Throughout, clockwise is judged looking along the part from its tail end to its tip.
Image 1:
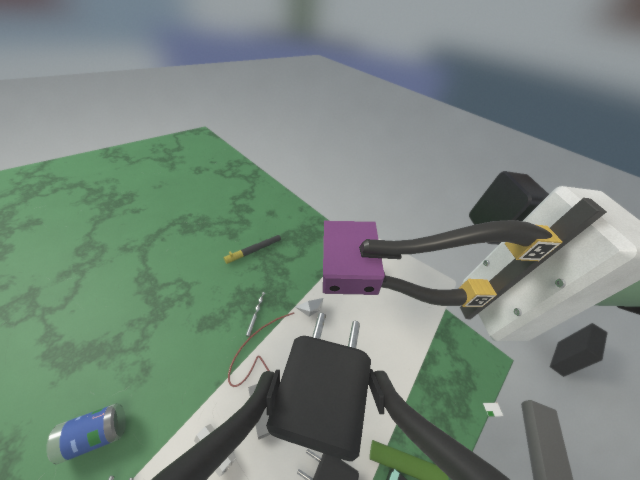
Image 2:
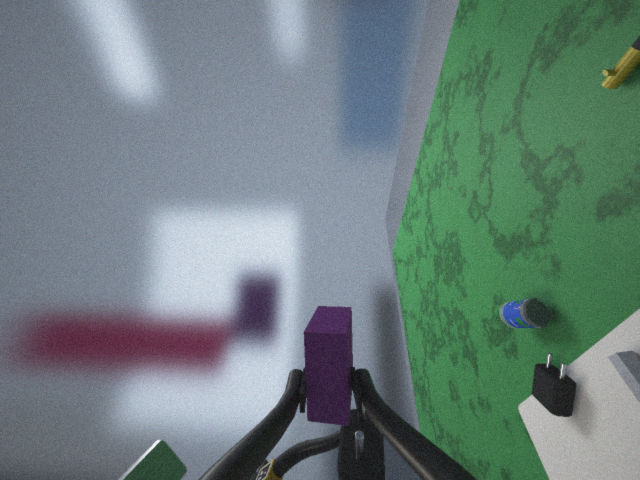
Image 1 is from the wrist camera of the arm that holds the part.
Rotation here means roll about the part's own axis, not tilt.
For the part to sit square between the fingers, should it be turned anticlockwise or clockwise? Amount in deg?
0 deg
